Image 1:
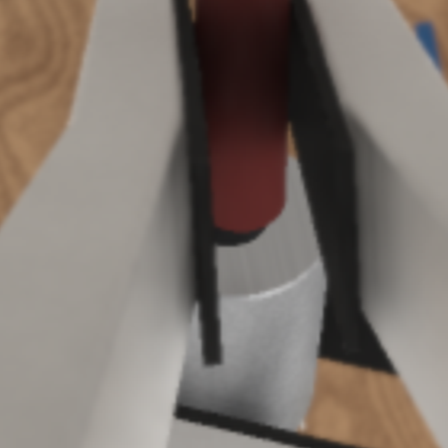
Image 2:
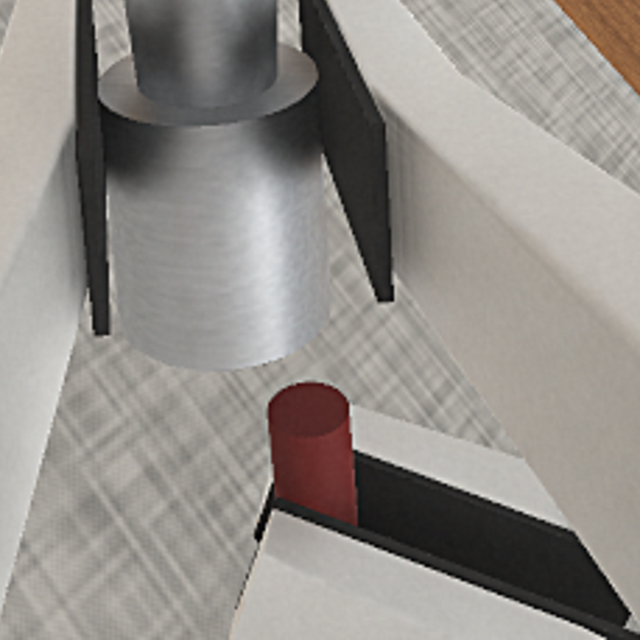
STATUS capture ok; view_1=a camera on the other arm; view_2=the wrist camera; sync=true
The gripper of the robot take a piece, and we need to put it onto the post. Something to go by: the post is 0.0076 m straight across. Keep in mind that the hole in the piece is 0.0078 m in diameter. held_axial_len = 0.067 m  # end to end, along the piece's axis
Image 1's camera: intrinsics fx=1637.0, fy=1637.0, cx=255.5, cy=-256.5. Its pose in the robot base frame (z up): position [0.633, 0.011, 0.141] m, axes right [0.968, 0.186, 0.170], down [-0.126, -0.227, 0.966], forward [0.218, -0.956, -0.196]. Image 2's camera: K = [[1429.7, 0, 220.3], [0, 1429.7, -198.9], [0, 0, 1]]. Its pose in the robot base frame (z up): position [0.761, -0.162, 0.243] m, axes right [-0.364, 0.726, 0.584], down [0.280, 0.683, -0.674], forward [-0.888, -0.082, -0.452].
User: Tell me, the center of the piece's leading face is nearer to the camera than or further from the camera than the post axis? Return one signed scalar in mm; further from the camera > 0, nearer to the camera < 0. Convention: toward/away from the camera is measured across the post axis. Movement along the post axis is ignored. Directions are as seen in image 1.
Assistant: 7.0

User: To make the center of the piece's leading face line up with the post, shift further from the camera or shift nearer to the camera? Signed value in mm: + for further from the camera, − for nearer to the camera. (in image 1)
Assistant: -7.0

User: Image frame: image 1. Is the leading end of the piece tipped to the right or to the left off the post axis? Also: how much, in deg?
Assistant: Right, 3°

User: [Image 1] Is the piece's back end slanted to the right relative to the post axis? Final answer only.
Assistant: No

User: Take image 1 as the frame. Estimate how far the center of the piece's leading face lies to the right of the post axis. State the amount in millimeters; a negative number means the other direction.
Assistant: -1.3

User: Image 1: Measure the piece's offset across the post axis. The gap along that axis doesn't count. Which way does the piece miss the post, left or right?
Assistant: left

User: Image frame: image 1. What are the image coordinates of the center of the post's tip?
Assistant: [241, 196]

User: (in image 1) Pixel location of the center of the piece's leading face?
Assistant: [226, 212]

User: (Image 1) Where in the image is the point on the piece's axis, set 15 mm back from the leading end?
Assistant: [218, 323]

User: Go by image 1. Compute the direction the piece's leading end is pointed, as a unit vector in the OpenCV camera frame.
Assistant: [0.06, -0.85, -0.52]

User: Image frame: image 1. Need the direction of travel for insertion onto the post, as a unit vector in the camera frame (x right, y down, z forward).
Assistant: [0.01, -0.85, -0.53]

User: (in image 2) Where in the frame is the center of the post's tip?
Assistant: [308, 409]

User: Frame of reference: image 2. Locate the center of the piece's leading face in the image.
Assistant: [225, 308]

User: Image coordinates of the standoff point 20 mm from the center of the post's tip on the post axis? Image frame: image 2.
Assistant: [291, 216]

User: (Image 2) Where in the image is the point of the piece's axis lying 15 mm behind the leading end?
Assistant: [213, 158]

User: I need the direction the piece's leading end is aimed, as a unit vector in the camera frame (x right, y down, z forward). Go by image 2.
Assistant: [0.07, 0.97, 0.22]

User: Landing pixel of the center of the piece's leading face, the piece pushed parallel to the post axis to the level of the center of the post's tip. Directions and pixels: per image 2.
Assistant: [234, 399]

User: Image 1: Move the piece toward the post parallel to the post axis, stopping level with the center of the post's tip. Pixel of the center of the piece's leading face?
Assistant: [226, 135]
